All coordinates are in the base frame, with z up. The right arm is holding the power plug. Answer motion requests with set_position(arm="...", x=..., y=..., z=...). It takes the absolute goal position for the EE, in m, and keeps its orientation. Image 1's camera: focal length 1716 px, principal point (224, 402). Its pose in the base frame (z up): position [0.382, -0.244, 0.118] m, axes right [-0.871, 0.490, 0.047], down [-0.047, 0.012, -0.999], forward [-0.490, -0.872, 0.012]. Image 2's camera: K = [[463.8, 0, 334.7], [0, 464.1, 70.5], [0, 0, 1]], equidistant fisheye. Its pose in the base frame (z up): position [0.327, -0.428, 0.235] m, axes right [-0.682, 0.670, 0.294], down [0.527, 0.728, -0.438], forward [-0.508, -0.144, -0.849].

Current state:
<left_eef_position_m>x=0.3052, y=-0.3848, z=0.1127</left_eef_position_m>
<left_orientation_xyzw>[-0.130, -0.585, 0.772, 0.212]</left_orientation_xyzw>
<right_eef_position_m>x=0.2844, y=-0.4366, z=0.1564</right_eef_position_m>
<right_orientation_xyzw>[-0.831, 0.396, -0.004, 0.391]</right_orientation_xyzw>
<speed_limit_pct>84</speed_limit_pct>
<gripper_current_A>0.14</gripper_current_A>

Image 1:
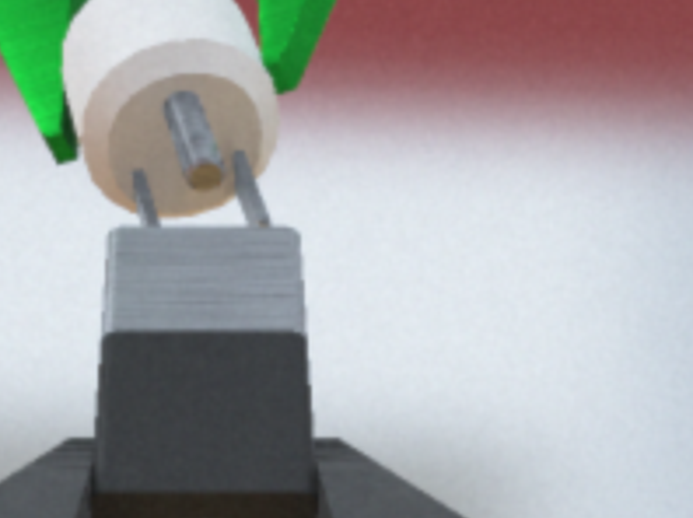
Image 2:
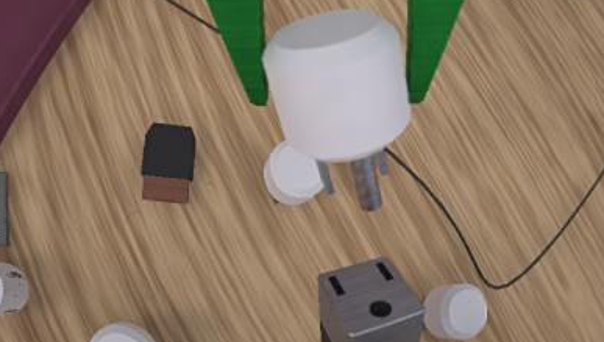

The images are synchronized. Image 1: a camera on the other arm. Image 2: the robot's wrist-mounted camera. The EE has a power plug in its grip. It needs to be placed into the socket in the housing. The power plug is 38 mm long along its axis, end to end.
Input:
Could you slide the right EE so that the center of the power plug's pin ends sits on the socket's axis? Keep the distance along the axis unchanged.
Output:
set_position(arm="right", x=0.2878, y=-0.4326, z=0.1616)
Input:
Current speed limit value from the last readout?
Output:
84%
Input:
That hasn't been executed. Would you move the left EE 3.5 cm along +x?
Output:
set_position(arm="left", x=0.3402, y=-0.3848, z=0.1127)
